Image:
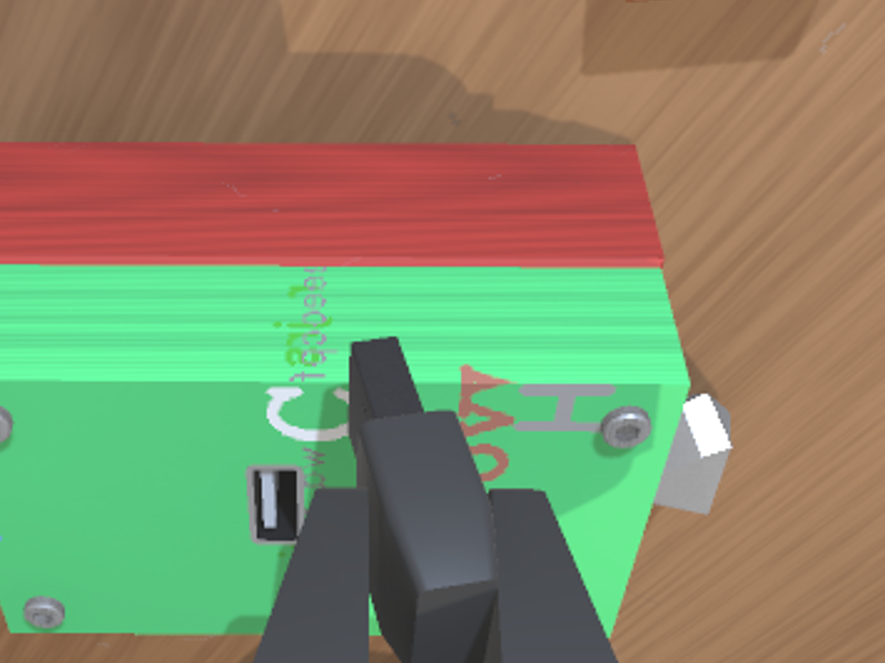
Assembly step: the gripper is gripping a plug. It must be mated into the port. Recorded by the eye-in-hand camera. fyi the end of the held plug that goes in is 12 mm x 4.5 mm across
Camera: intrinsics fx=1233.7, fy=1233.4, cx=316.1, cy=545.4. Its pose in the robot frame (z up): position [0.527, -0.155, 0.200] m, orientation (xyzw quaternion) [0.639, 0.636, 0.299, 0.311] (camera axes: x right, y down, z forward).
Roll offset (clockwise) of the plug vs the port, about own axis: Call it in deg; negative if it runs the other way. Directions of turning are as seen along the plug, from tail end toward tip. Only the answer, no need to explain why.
0
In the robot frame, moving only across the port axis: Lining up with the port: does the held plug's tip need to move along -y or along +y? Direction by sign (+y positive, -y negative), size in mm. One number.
-10.1
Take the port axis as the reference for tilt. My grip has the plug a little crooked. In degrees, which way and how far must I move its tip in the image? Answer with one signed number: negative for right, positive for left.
-12°
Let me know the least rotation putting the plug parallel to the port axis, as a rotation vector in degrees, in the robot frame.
[12, 0, 0]
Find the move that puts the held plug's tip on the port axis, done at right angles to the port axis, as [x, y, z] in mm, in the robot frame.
[23.4, -10.1, 0.0]
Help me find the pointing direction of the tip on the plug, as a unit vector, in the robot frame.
[0.00, -0.21, -0.98]
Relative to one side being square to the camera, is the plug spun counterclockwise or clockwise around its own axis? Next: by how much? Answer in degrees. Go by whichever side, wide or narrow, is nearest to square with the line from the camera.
15° clockwise
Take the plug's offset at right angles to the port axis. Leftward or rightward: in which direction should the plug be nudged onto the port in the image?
Leftward
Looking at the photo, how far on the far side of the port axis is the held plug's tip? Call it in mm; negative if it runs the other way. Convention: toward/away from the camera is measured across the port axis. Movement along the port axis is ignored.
-23.6
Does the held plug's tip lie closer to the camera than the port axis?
Yes
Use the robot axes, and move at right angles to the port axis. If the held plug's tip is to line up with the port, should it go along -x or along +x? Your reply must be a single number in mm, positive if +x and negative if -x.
23.4
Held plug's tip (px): x=371, y=385
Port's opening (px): x=276, y=505
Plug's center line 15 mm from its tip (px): x=409, y=501
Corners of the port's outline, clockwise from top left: x=252, y=468, x=296, y=469, x=298, y=540, x=257, y=540
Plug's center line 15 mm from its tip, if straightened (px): x=373, y=503
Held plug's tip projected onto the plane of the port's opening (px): x=370, y=350
